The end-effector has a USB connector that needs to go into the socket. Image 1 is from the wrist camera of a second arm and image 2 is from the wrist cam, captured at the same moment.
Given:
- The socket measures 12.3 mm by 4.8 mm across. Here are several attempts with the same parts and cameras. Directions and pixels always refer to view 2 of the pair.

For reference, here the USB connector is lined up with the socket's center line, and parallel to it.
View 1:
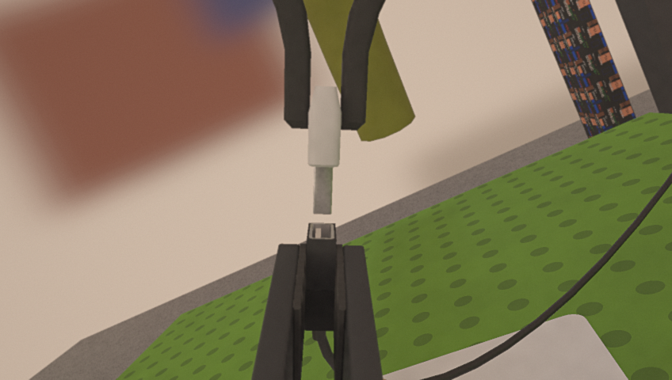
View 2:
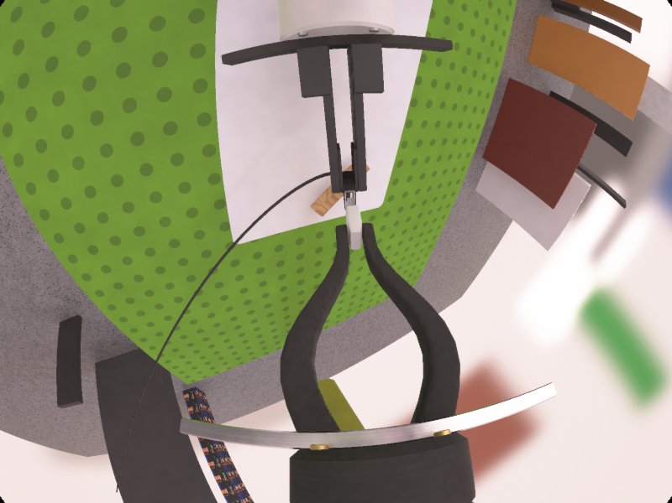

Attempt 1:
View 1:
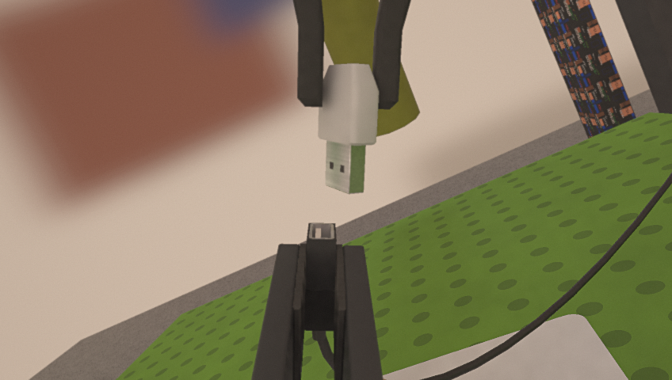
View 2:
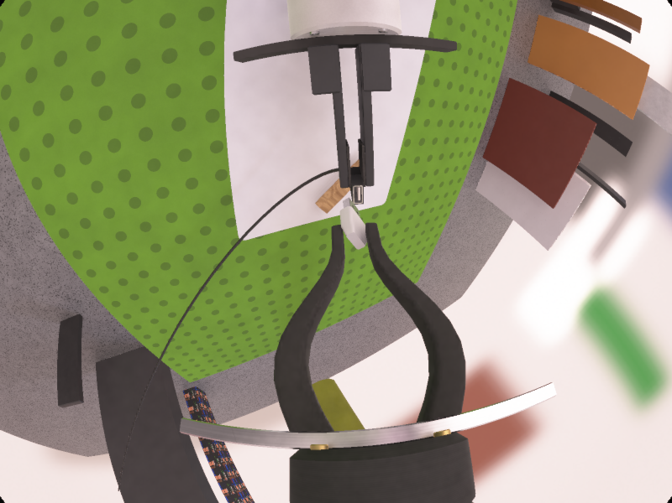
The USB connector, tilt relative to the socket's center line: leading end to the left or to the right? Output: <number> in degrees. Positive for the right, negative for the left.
0

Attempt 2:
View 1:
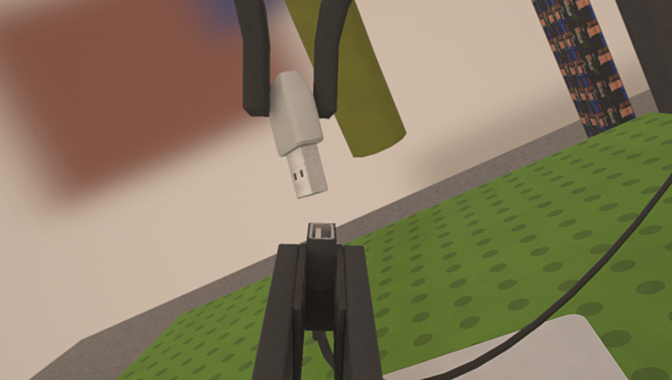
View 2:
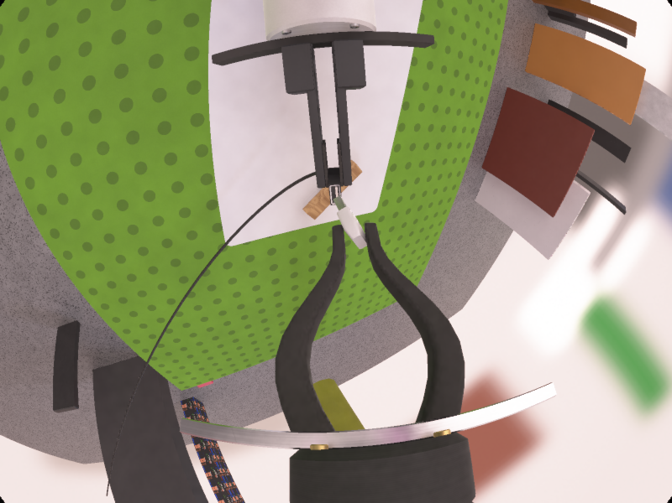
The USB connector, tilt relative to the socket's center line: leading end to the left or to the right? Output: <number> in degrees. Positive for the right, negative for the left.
-16
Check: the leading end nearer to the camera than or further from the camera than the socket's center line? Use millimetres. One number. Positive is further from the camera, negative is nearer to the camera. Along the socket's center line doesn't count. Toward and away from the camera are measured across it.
0.2

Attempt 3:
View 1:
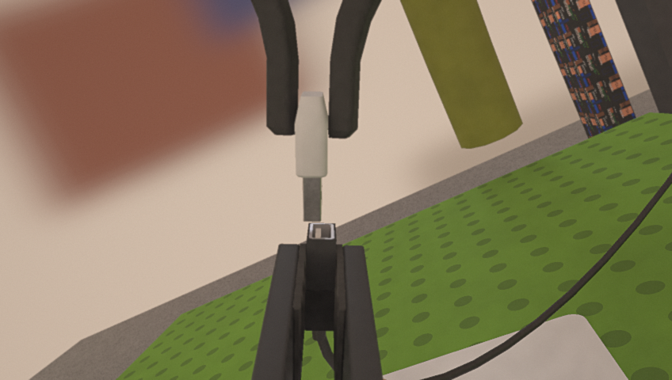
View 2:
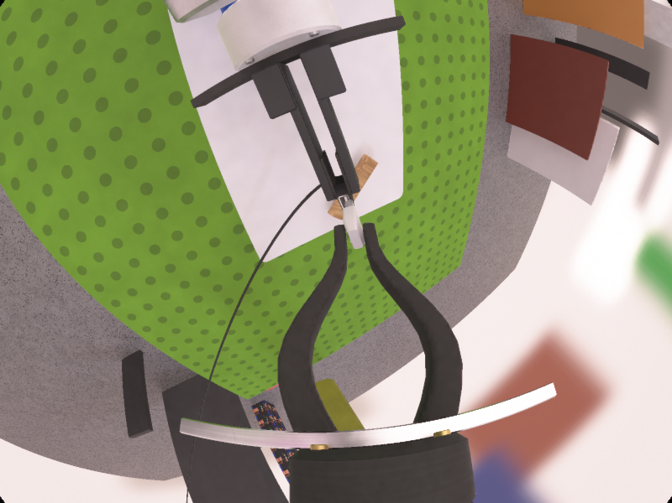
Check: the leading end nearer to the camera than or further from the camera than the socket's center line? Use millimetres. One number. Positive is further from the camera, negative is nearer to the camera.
0.5

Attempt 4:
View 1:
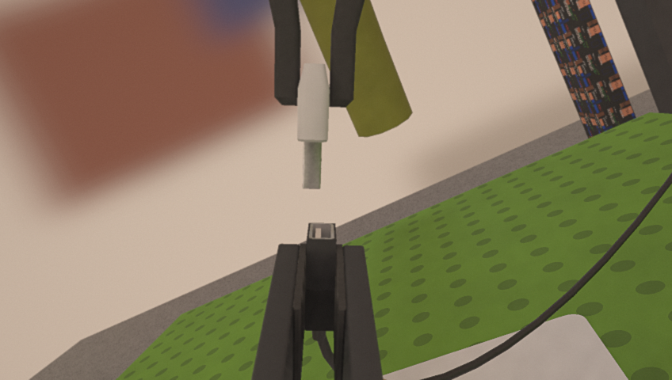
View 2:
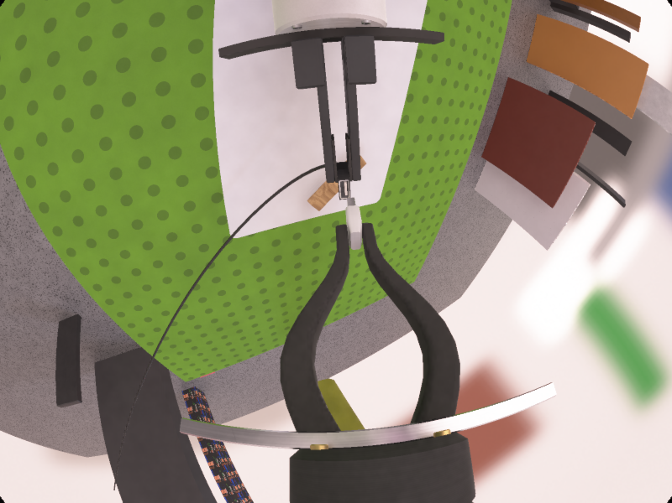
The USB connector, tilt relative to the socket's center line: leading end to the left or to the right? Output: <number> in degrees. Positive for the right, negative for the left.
0
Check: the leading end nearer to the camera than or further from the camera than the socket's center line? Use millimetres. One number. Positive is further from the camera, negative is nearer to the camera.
4.8
